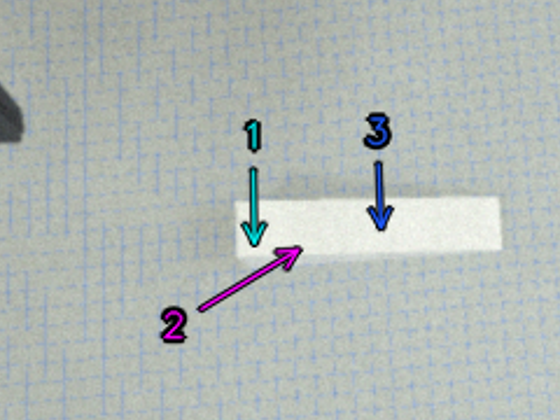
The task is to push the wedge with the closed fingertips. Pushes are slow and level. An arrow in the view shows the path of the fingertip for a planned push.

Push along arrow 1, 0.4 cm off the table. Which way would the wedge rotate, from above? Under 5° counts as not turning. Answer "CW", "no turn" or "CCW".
CCW
